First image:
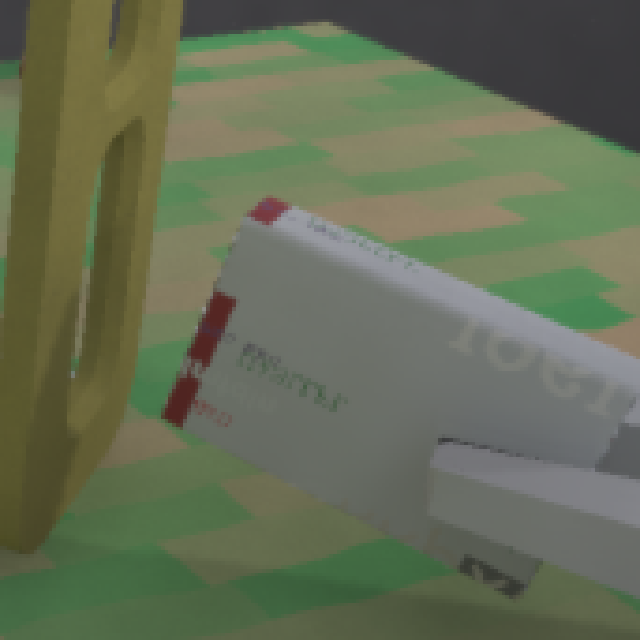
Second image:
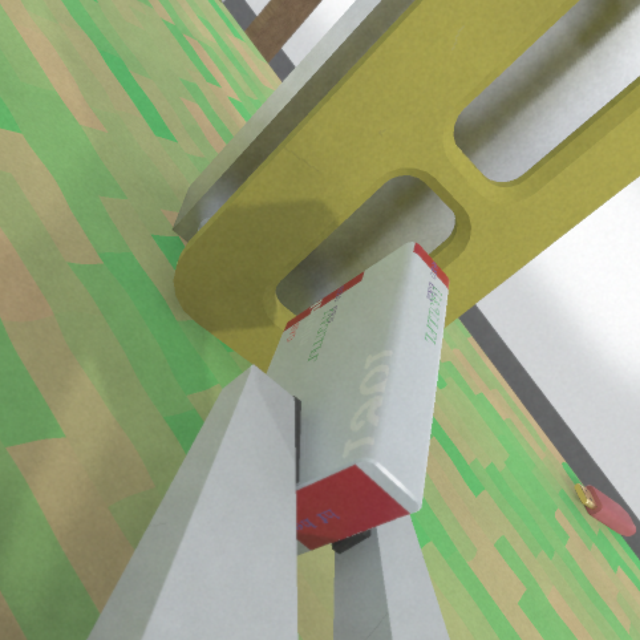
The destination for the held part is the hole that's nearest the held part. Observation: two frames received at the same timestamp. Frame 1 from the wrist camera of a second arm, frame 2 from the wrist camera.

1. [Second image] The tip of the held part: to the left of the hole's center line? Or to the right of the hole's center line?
Left

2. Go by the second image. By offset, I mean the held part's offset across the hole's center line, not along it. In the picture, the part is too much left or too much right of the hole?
Too much left

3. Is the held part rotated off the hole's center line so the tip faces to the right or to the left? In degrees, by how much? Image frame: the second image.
Right, 13 degrees

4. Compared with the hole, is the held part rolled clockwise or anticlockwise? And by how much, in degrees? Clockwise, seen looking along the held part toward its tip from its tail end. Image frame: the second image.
Clockwise, 3 degrees

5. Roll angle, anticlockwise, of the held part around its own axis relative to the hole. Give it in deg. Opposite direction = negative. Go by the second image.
-3

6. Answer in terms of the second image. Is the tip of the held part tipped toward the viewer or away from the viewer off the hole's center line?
Toward
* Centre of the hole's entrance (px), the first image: (106, 280)
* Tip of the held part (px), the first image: (212, 308)
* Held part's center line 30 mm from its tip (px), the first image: (465, 429)
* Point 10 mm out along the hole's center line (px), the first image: (188, 298)
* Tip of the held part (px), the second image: (363, 304)
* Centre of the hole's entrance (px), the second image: (363, 268)
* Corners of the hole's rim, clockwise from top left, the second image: (263, 302), (407, 167), (470, 233), (327, 353)
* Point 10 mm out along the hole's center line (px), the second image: (366, 297)
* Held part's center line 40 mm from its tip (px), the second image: (308, 502)
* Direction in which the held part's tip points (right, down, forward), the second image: [0.21, -0.65, 0.73]
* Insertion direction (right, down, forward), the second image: [0.00, -0.59, 0.81]
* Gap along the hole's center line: 13 mm
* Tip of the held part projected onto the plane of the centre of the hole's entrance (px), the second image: (359, 265)
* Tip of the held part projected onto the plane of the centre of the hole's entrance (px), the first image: (103, 284)

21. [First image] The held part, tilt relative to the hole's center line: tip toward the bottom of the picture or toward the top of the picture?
Up

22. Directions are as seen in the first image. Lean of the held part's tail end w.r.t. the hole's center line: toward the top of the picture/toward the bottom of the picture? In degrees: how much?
Down, 13 degrees
